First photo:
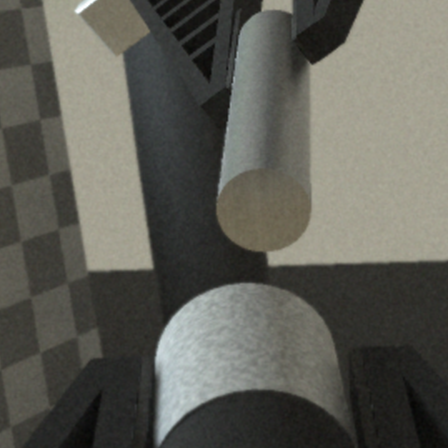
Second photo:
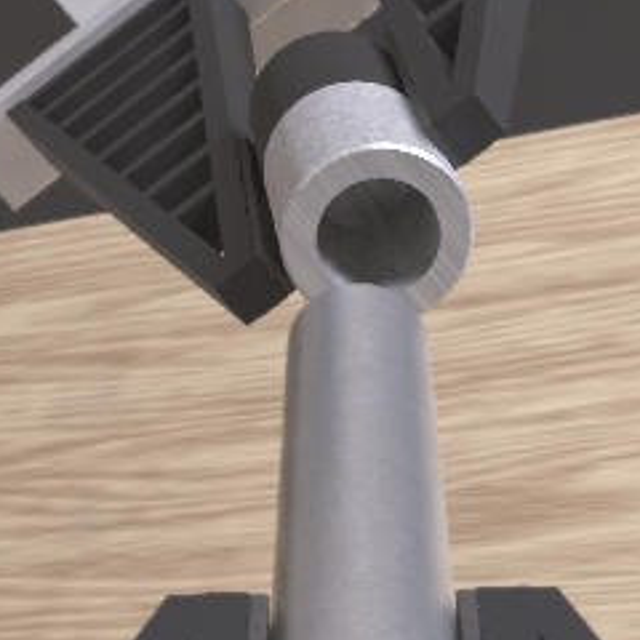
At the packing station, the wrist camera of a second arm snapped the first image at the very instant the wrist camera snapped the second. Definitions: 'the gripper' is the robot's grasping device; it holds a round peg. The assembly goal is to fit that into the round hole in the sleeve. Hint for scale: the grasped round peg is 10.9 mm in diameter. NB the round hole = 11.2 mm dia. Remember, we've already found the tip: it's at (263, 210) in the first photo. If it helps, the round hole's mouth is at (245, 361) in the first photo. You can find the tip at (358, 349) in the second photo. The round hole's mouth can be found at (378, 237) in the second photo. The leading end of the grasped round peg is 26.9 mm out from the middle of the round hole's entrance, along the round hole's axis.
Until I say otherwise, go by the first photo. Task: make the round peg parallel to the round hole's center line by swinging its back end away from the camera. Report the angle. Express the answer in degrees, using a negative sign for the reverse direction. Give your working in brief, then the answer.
Tip at (263, 210)
50 mm back along its center line: (273, 53)
If it were straight, that would be at (244, 76)
The difference has a component of 21.2 px closer to the camera
At about 6.4 px/mm, that's 21.2 / 6.4 = 3.3 mm
Its back end leans asin(3.3 / 50) = 4° that way, so its tip points farther from the camera
So: 4
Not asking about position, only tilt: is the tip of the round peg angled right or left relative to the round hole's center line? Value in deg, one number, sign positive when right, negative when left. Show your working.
Tip at (263, 210)
50 mm back along its center line: (273, 53)
If it were straight, that would be at (244, 76)
The difference has a component of 30.9 px right
At about 6.7 px/mm, that's 30.9 / 6.7 = 4.6 mm
Its back end leans asin(4.6 / 50) = 5° that way, so its tip points left
So: -5
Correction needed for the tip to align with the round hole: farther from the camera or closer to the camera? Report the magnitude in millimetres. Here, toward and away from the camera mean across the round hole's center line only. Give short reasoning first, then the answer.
The first photo: tip at (263, 210), round hole at (245, 361)
The second photo: tip at (358, 349), round hole at (378, 237)
Let g be the gap along the axis, d the offset away from the first photo's camera, and s the offset to the right in the first photo
s ≈ 3.6 mm
In the first photo it looks 16.8 mm out along the axis: 0.5 g - 0.86 d + 0.02 s = 16.8
In the second photo it looks 7.4 mm out along the axis: 0.37 g + 0.9 d + 0.23 s = 7.4
Solving: g = 27.0 mm, d = -3.8 mm
So: farther, 3.8 mm
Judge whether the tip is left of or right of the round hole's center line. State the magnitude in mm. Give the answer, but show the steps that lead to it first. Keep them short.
Tip at (263, 210), round hole at (245, 361)
Gap along the axis ≈ 26.9 mm
Pushed straight in, it lands at (279, 323)
Its miss has a component of 37.9 px right
Scale that way ≈ 10.4 px/mm
Offset = 37.9 / 10.4 = 3.6 mm
So: right, 3.6 mm
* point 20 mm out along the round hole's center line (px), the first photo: (237, 270)
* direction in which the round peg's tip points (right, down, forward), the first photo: [-0.03, 0.43, -0.90]
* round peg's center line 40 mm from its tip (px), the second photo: (363, 619)
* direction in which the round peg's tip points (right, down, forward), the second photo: [-0.03, -0.37, 0.93]
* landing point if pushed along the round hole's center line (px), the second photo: (321, 228)
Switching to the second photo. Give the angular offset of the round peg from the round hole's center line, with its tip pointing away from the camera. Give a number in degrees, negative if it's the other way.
2
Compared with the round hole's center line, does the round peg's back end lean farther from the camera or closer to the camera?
closer
